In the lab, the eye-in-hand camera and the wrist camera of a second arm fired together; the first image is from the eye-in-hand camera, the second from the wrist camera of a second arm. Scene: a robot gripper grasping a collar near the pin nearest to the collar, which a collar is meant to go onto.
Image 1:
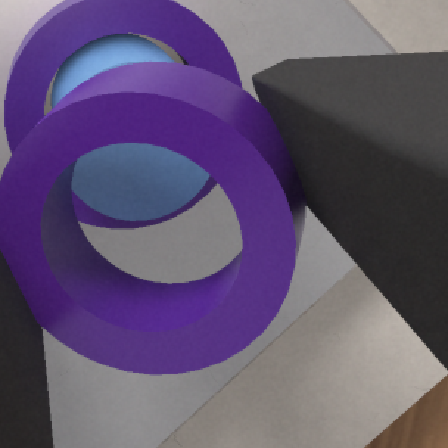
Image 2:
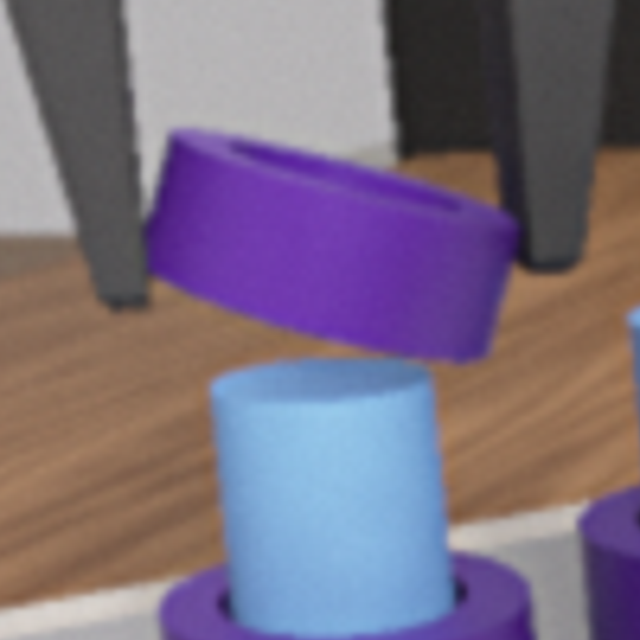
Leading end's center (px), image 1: [162, 198]
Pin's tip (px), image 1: [137, 142]
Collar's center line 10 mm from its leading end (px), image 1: [143, 231]
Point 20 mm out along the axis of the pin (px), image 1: [156, 181]
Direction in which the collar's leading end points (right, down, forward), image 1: [0.30, -0.37, 0.88]
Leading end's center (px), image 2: [310, 305]
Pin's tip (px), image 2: [320, 379]
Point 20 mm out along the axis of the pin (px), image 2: [298, 157]
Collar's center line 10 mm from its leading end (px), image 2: [337, 201]
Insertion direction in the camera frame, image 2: [0.10, 1.00, -0.01]
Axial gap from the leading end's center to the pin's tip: 5.7 mm
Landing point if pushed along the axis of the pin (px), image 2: [317, 366]
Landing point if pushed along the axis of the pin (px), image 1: [156, 186]
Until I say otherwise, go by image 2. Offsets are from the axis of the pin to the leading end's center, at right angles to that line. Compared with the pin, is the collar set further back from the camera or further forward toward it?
Further back
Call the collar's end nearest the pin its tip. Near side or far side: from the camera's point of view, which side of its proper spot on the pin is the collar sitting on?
Far side
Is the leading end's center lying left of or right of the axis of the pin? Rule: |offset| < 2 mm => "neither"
neither
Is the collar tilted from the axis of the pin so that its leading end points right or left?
Left
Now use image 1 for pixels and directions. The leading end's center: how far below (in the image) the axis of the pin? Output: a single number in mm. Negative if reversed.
5.5
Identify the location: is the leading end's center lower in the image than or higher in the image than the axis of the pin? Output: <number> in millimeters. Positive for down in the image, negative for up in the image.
5.5
